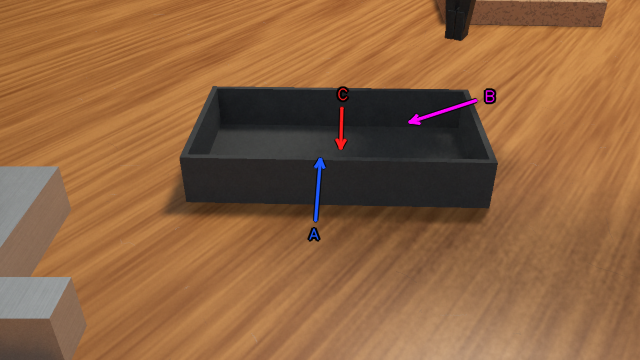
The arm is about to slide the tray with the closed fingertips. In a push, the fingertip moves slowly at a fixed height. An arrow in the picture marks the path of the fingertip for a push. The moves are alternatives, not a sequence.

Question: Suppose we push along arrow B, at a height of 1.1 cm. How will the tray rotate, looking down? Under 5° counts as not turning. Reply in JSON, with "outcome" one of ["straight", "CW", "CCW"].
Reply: {"outcome": "CW"}

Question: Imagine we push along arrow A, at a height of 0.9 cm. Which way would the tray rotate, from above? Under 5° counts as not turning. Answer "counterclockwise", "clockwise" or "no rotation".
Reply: clockwise

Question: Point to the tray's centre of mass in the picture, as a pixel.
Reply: [337, 149]
